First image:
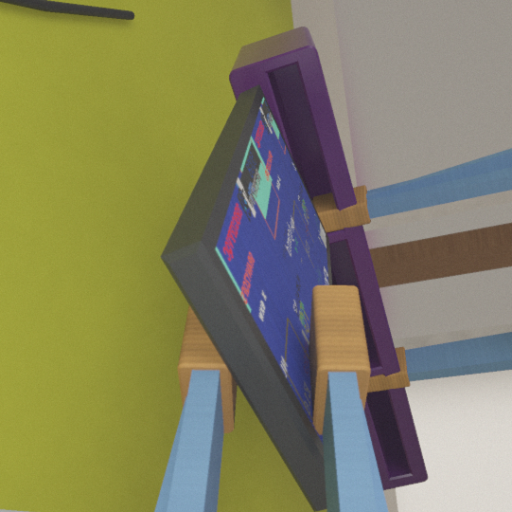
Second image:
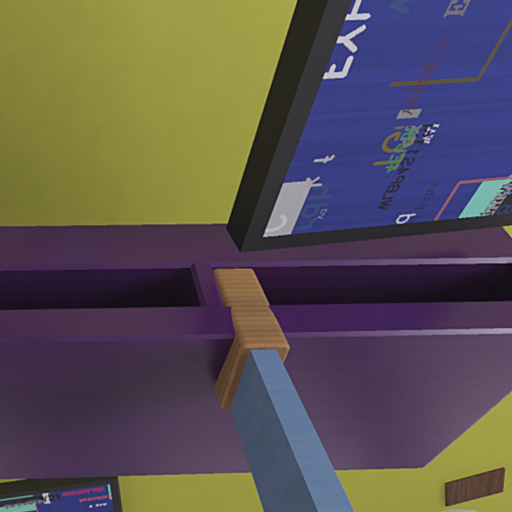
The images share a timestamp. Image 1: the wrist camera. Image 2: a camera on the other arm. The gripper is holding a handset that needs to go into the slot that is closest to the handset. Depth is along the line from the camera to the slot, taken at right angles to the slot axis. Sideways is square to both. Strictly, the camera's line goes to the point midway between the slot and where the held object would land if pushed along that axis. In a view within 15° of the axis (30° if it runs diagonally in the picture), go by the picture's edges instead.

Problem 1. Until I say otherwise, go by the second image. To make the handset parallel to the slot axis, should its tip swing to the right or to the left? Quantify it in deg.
1° left
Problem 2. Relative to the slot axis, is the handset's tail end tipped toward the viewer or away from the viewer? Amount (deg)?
2° away
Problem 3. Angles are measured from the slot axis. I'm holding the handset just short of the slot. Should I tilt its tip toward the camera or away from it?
Away from the camera.
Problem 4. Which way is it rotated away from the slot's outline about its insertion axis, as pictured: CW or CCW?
CCW
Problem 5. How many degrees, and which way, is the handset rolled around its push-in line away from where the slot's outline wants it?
7° counterclockwise.
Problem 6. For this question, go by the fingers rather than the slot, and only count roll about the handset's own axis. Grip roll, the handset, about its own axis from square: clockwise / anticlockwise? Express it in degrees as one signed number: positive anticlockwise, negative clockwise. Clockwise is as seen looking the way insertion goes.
25
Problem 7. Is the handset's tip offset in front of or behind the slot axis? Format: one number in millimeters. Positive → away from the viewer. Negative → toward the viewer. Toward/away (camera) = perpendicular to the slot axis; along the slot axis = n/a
6.0
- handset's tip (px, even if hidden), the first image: [287, 168]
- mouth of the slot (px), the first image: [307, 157]
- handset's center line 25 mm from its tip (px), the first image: [284, 192]
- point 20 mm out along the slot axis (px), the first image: [309, 174]
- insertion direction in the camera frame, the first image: [0.01, -0.47, 0.88]
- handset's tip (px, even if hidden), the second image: [372, 231]
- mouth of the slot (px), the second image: [375, 280]
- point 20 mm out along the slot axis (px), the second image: [421, 209]
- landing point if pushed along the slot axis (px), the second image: [359, 253]
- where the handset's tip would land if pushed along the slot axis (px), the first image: [287, 163]
